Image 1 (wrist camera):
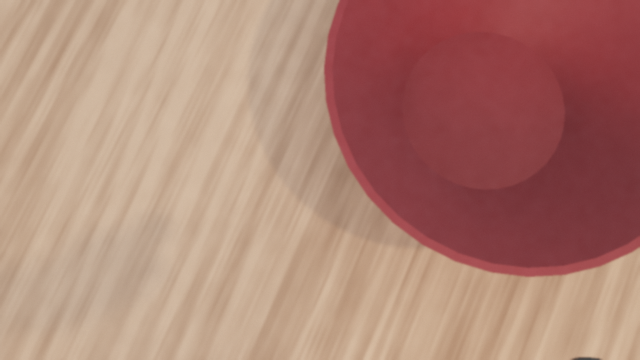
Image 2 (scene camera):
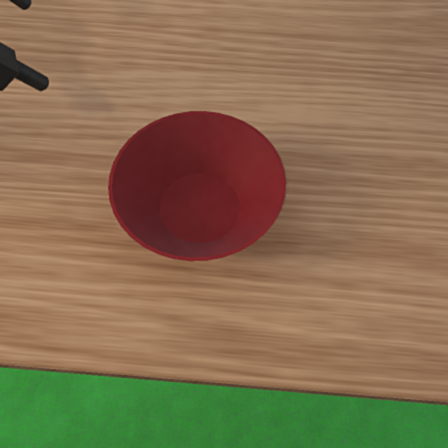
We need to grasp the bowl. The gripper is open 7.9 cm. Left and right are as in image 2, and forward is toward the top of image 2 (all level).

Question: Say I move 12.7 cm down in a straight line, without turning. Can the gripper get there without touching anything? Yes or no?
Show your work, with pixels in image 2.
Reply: Path of the gripper's tip: (36, 42) to (86, 149)
Height above the table: 16.3 cm to 3.7 cm
Nothing is in the way.
Answer: Yes
